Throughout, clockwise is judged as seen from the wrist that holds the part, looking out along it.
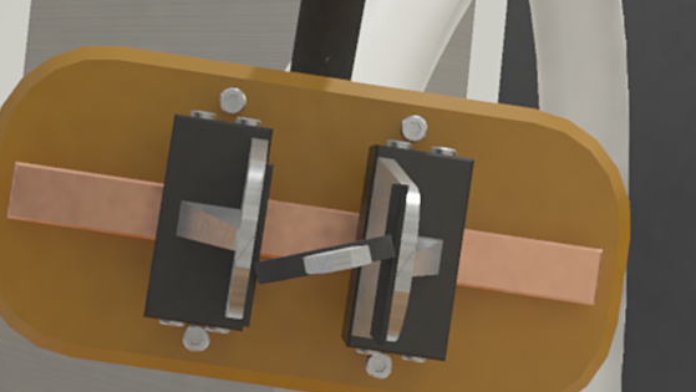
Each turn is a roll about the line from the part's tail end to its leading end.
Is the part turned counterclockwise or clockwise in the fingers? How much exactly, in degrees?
clockwise, 20 degrees
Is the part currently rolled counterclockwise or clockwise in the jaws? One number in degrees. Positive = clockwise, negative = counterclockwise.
20
